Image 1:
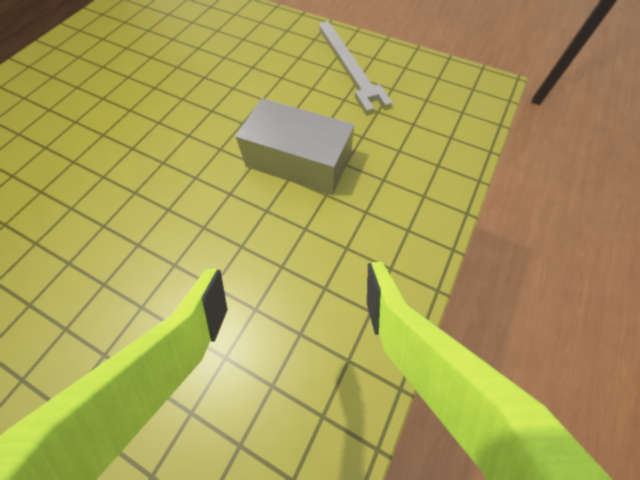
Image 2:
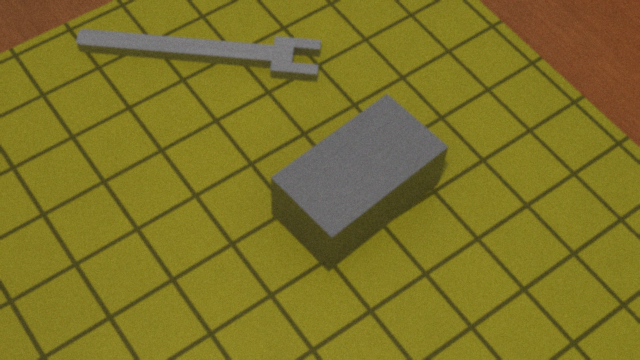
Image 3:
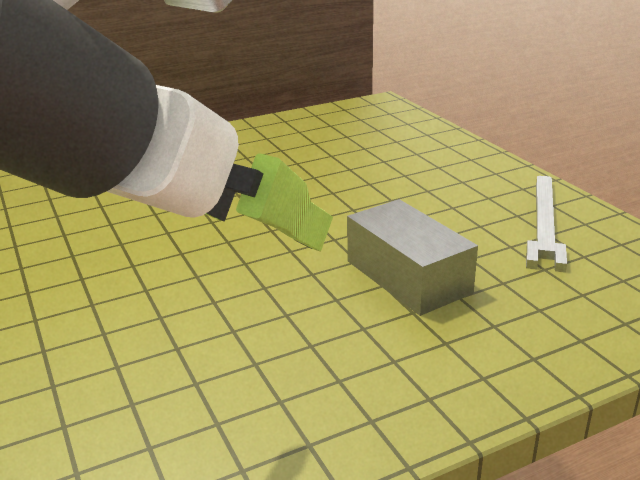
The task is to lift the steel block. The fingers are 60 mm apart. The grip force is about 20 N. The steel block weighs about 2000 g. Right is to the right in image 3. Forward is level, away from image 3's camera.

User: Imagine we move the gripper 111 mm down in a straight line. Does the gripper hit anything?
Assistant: No.
